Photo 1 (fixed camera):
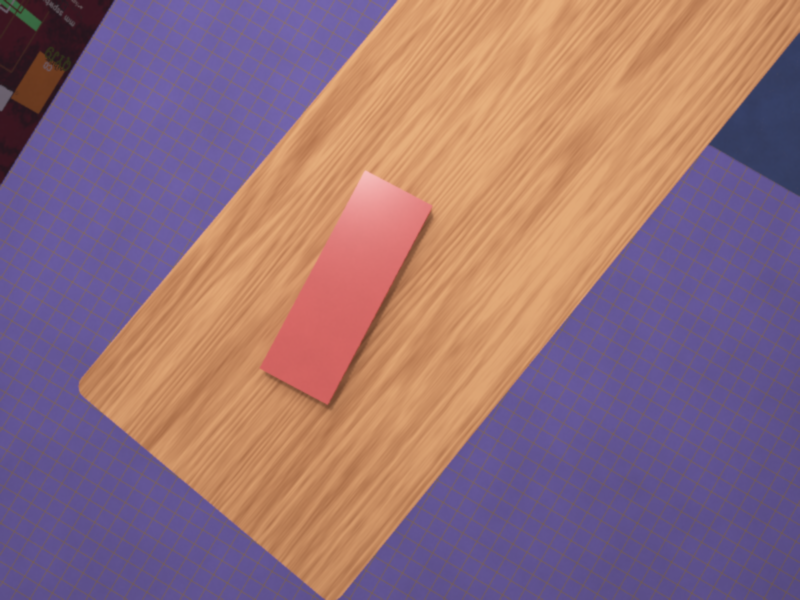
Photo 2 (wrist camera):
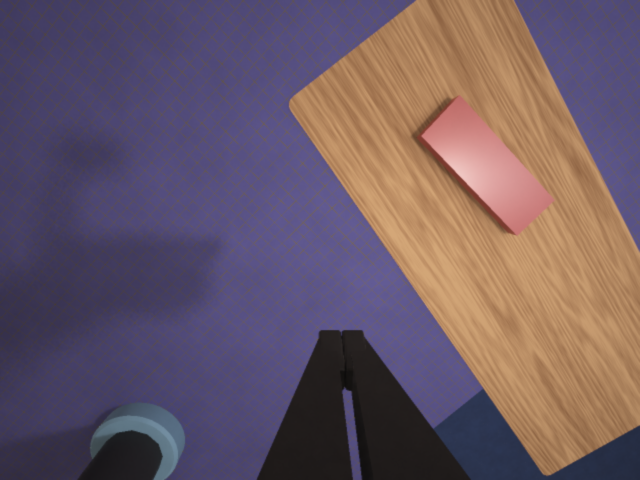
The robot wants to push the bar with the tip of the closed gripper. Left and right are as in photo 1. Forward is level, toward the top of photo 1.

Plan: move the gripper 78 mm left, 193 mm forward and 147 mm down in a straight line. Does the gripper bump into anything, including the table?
No
